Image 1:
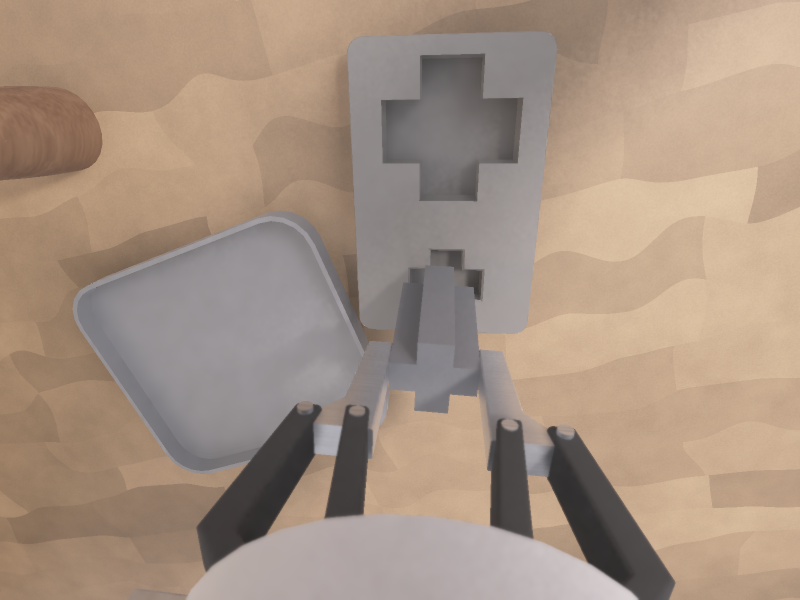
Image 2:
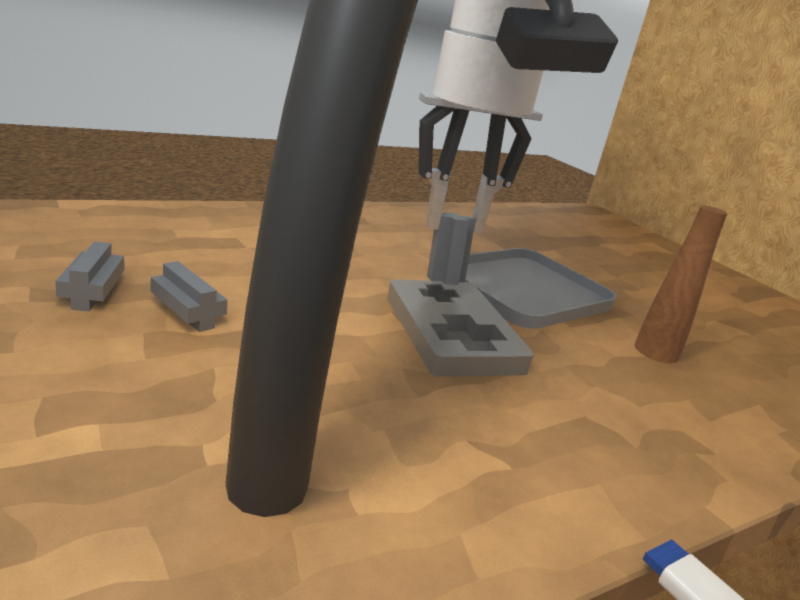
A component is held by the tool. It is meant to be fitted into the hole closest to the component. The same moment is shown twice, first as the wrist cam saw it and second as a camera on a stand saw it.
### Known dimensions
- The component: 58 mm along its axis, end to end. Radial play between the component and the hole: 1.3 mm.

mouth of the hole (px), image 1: (445, 285)
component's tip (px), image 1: (437, 296)
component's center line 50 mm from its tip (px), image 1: (434, 365)
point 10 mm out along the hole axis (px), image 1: (445, 292)
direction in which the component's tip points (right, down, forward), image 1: [0.10, -0.52, 0.85]
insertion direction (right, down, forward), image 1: [0.10, -0.39, 0.92]
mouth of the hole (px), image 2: (439, 292)
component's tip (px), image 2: (445, 279)
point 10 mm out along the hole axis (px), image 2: (441, 282)
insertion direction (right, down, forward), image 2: [-0.18, 0.89, 0.42]
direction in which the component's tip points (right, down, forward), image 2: [-0.13, 0.95, 0.29]
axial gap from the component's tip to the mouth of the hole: 13 mm
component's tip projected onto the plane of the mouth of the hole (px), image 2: (442, 292)
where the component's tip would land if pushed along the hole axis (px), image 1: (437, 286)
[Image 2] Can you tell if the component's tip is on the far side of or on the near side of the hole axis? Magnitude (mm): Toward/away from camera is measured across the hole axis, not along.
far side, 2 mm
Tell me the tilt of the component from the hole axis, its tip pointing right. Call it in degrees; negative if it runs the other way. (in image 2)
+4
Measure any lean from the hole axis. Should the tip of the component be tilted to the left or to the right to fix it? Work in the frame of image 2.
The tip should be tilted to the left.
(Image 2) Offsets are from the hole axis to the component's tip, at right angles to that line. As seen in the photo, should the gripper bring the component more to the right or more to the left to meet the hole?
It should bring it more to the left.
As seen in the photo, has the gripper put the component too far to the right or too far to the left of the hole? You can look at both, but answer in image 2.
It has put it too far to the right.
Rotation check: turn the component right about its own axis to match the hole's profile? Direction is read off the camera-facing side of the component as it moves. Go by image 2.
yes
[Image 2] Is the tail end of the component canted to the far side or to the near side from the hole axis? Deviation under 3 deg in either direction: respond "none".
far side
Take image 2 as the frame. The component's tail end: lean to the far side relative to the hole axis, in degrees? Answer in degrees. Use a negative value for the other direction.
+8
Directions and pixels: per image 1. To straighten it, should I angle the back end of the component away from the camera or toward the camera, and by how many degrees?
Toward the camera, 9 degrees
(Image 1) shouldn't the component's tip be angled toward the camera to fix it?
no
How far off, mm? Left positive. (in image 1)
4 mm
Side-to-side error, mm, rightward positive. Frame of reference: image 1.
-4 mm
